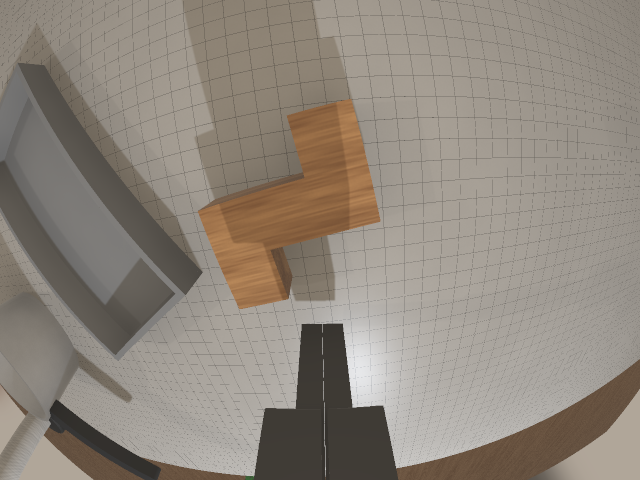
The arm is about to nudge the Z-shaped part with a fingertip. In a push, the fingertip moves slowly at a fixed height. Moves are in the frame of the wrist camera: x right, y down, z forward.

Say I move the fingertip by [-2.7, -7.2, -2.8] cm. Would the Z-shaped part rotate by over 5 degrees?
Yes.

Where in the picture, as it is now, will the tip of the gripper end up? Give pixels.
[259, 185]

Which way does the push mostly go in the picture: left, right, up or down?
up

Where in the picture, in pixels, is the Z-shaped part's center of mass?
[289, 208]
